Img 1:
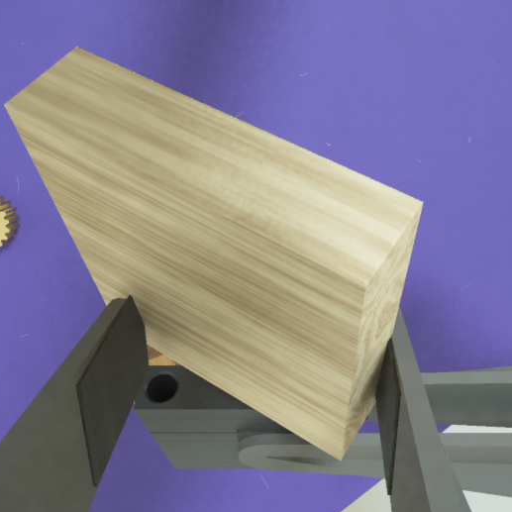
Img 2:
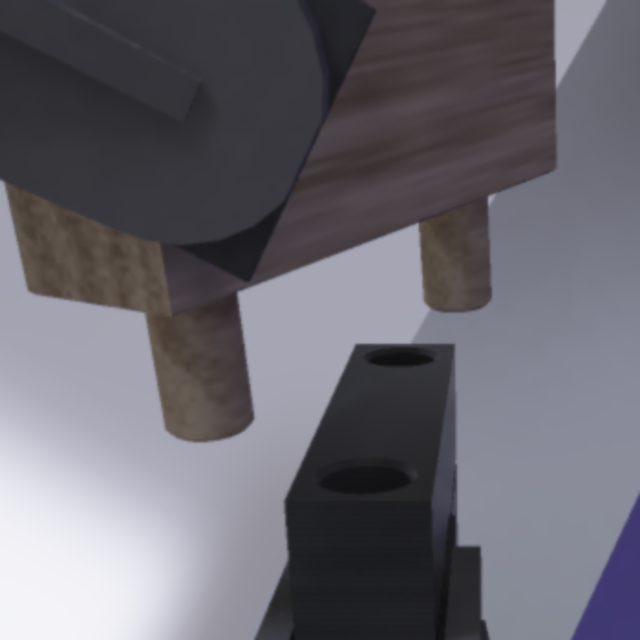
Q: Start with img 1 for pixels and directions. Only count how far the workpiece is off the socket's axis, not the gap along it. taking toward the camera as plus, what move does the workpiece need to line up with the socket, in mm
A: -4 mm
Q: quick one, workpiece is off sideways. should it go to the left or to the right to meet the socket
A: to the left
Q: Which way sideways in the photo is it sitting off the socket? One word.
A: right
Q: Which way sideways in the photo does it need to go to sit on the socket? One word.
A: left
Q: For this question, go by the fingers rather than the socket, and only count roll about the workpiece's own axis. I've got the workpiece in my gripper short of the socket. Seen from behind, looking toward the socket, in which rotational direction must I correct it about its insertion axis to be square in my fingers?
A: Counter-clockwise
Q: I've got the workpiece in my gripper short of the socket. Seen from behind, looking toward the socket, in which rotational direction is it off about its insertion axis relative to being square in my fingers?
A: Clockwise
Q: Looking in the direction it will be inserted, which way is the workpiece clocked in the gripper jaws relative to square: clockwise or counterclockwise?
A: Clockwise
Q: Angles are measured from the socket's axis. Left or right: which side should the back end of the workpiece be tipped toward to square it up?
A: Left
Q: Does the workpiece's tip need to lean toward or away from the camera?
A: It needs to lean toward the camera.
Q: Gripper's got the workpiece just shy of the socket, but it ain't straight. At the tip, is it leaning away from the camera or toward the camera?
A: Away
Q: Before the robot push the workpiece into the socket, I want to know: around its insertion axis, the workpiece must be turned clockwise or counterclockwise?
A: Counterclockwise
